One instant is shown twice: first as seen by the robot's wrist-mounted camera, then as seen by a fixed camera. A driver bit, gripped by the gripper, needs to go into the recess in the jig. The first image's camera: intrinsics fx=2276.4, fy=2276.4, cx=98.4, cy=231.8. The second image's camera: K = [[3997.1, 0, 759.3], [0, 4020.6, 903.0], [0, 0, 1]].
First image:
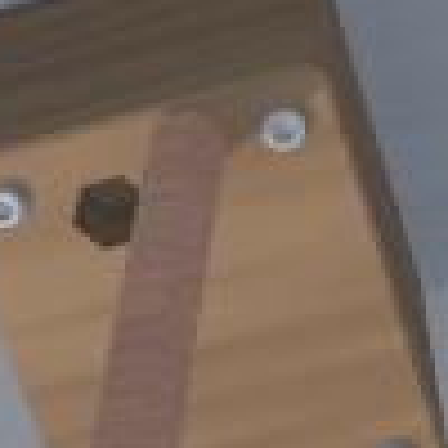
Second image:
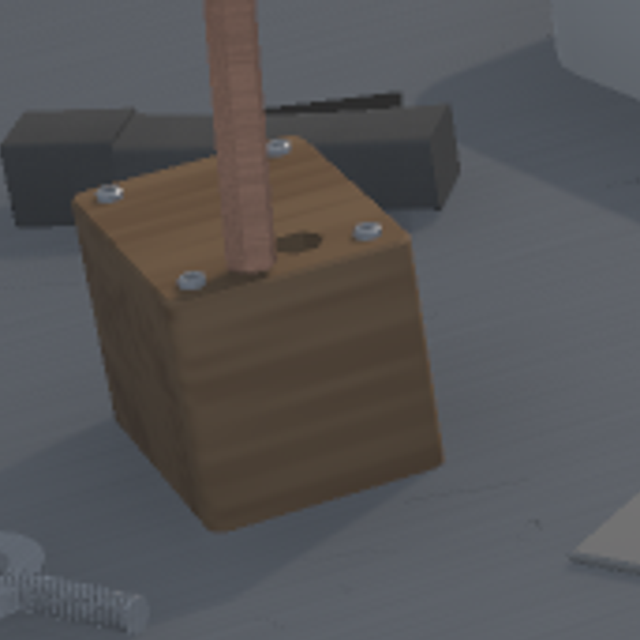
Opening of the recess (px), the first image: [112, 213]
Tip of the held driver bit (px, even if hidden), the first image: [187, 140]
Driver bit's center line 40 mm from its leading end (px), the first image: [137, 425]
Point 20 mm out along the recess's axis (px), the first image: [103, 317]
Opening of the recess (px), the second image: [297, 242]
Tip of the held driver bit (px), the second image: [251, 267]
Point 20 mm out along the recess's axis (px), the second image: [276, 115]
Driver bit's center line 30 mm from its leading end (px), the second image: [234, 62]
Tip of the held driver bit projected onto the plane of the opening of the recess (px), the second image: [252, 272]
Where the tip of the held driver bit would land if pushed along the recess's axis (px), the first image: [188, 136]
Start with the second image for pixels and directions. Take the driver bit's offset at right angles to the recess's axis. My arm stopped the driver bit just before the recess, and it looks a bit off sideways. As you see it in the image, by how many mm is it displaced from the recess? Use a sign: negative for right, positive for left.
+7.3 mm
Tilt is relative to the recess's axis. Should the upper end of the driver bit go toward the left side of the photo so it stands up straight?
Yes
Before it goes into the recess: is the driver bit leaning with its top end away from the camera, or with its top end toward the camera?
away
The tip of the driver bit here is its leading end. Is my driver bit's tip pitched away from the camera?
No.
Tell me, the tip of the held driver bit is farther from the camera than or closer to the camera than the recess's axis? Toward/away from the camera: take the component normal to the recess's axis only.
Closer
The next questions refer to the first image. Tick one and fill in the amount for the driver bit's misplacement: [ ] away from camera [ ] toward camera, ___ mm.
Toward camera, 8.5 mm
